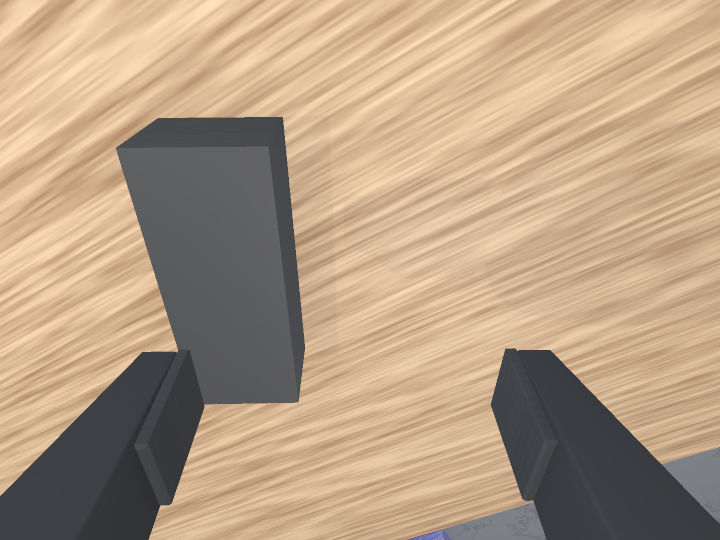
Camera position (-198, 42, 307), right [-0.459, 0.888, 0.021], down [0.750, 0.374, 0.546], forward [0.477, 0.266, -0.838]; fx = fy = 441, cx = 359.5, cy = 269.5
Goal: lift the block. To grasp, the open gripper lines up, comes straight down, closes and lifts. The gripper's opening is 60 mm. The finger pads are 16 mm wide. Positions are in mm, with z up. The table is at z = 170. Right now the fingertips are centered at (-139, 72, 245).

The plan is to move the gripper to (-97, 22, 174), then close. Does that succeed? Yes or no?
No

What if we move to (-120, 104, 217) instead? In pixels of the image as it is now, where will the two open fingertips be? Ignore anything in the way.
(315, 381) and (520, 380)

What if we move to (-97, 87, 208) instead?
(241, 389) and (426, 388)

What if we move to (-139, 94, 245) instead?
(300, 410) and (578, 408)

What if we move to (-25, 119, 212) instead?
(256, 528) and (401, 526)

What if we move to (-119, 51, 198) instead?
(155, 280) and (357, 280)

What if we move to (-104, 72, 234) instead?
(172, 430) and (405, 428)

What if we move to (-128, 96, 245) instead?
(290, 440) and (554, 438)
